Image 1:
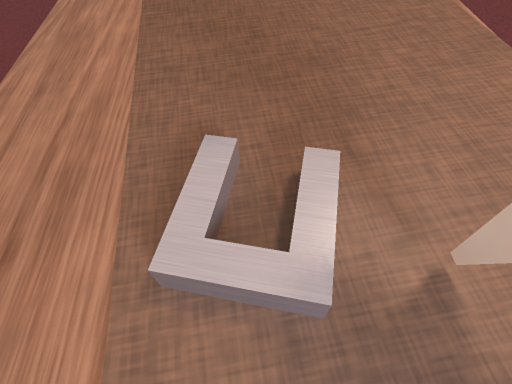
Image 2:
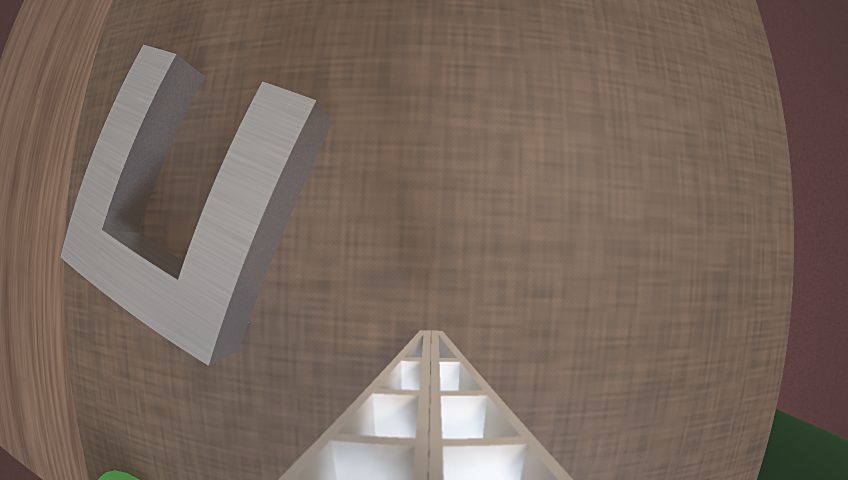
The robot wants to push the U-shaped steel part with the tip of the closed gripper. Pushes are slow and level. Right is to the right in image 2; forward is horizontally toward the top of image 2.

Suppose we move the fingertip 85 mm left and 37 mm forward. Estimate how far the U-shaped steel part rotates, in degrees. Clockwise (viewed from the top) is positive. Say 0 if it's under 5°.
0

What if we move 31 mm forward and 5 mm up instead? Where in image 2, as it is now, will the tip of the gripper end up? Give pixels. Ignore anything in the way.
(431, 252)

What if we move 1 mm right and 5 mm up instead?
(432, 342)

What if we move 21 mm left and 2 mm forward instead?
(371, 332)

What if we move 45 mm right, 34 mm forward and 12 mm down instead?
(547, 243)
